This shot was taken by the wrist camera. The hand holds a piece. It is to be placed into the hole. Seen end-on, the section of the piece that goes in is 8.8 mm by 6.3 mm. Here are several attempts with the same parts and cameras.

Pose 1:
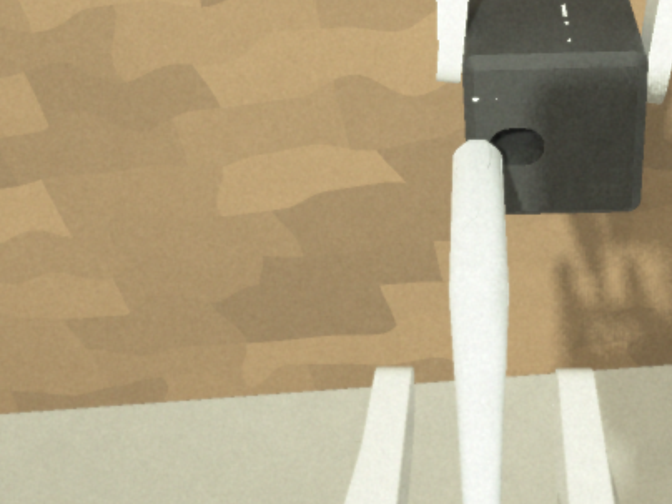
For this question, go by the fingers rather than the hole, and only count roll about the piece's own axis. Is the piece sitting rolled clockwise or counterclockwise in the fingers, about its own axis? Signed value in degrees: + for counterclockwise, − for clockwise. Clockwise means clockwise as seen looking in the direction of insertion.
0.0
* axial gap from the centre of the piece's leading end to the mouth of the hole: 0.2 mm

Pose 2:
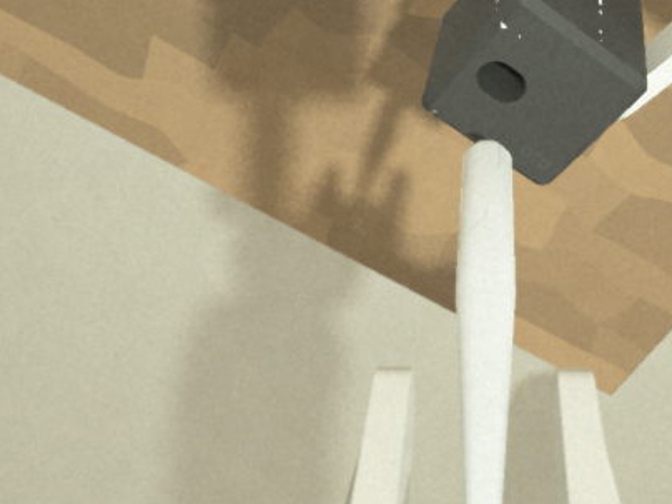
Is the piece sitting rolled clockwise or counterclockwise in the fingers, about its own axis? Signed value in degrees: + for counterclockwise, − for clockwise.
0.0
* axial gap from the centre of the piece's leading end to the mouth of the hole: 16.8 mm

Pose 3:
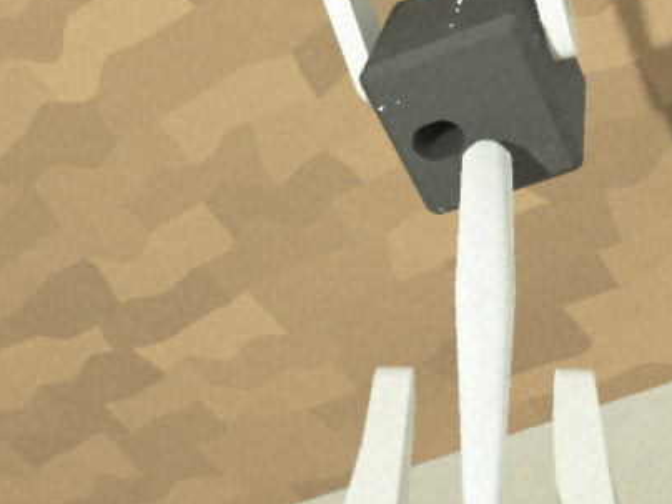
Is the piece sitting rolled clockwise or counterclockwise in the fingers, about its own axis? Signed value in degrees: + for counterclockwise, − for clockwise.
0.0
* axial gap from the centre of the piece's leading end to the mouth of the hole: 3.9 mm

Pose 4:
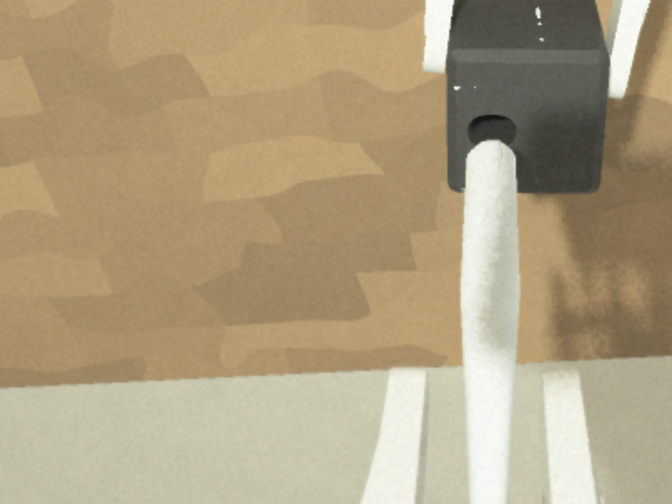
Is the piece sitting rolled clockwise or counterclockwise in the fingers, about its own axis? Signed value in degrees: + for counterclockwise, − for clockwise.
8.2
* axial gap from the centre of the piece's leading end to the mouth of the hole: 22.9 mm

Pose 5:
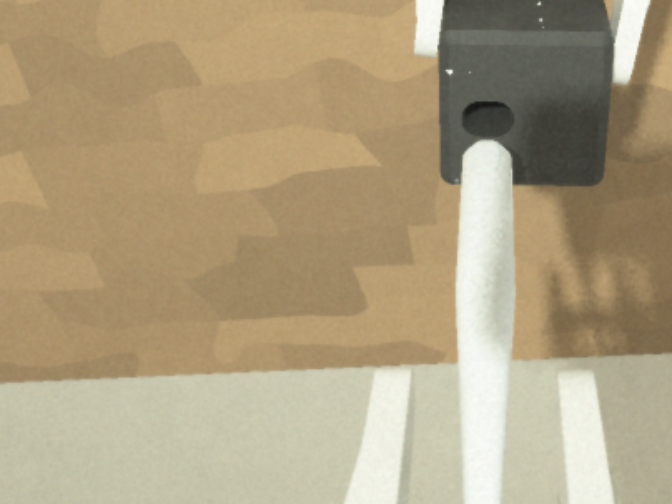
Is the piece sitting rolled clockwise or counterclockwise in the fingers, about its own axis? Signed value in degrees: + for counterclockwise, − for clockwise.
0.0
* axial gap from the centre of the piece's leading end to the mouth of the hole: 11.8 mm
